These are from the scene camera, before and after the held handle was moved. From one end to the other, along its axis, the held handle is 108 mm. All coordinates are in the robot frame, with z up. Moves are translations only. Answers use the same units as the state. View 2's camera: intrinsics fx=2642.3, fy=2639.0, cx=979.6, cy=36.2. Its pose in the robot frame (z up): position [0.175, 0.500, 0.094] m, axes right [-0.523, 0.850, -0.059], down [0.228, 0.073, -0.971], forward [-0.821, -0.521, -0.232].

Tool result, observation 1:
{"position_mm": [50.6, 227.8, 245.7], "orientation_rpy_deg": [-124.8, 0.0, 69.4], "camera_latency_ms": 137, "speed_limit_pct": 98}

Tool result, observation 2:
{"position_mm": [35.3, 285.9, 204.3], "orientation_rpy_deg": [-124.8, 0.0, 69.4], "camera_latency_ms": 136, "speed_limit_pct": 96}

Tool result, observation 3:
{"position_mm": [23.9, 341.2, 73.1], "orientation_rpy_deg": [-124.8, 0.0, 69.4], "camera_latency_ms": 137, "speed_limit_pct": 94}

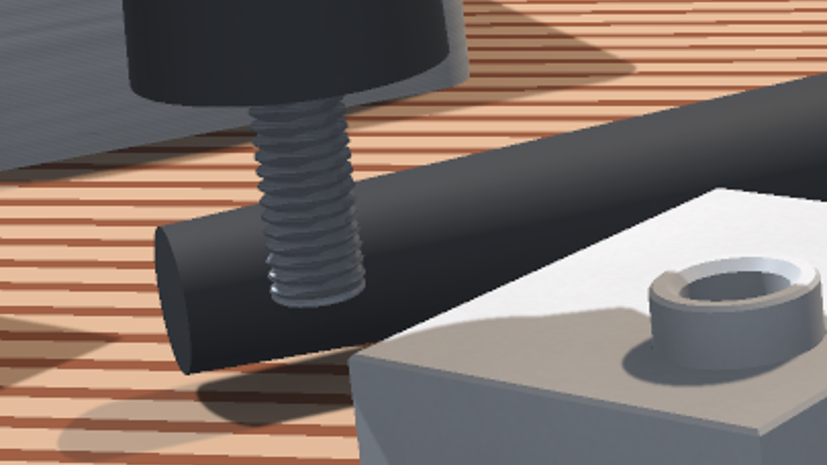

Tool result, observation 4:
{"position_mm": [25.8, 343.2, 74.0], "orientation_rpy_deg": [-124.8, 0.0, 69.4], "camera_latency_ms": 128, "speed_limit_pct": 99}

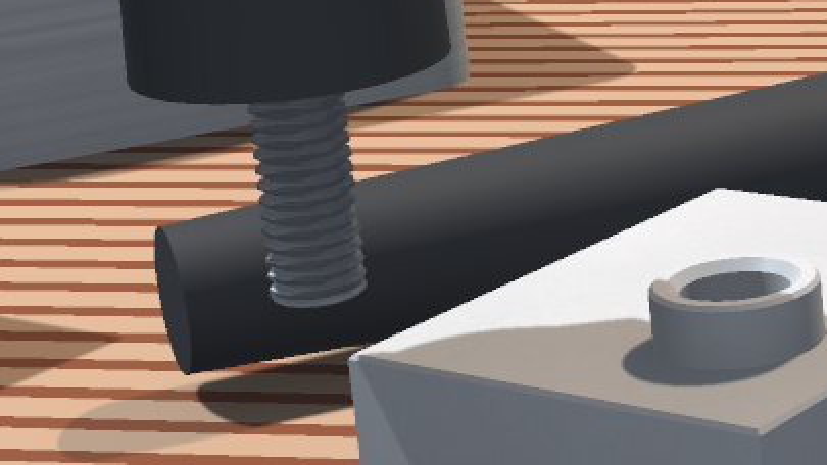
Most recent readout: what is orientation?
[-124.8, 0.0, 69.4]
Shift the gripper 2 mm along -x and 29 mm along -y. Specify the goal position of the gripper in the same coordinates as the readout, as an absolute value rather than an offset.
[23.8, 314.2, 74.0]
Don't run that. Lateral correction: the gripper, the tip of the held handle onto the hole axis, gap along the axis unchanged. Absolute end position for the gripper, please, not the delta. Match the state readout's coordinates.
[7.3, 371.9, 74.0]
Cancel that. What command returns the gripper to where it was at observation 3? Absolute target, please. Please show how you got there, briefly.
Now at [25.8, 343.2, 74.0]
Move by [-1.9, -2.0, -0.9]
x: 25.8 - 1.9 = 23.9
y: 343.2 - 2.0 = 341.2
z: 74.0 - 0.9 = 73.1
Final answer: [23.9, 341.2, 73.1]
